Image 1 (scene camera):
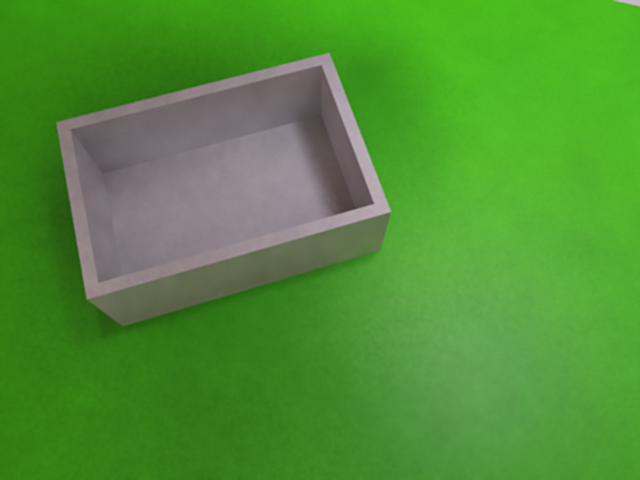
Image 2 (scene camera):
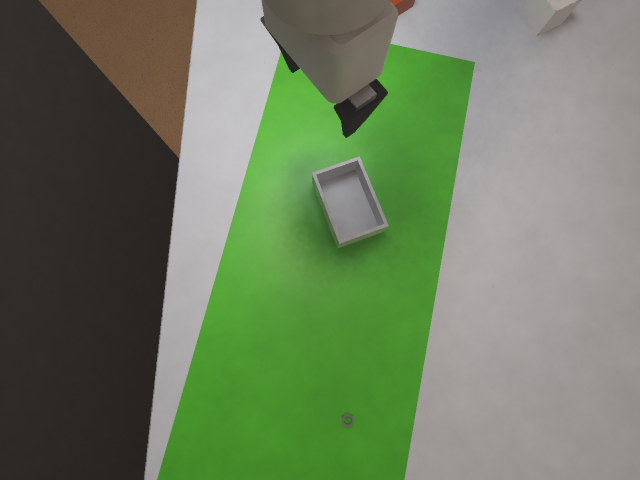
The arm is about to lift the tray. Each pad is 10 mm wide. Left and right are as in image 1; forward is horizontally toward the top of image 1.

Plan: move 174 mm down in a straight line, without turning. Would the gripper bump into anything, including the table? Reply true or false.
true
